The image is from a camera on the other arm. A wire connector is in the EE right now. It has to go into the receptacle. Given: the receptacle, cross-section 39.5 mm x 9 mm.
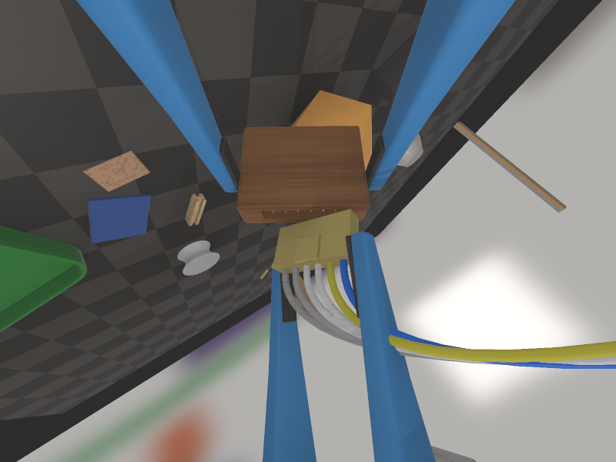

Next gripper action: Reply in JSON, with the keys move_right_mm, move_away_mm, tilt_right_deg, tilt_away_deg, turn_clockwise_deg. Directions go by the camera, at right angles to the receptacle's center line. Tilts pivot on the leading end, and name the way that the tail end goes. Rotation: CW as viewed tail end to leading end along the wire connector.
{"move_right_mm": -5.9, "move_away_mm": -2.3, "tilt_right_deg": 7, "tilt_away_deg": 8, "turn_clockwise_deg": 35}
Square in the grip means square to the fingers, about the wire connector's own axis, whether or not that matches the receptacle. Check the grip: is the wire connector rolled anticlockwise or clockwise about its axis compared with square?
Clockwise
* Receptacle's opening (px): [304, 214]
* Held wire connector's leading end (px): [317, 223]
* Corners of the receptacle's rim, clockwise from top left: [261, 210], [347, 209], [344, 217], [264, 219]
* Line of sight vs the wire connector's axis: 58.5°
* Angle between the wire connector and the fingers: 16.4°
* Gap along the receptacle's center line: 4 mm
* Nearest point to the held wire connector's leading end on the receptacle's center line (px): [304, 221]
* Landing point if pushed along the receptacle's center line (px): [316, 216]
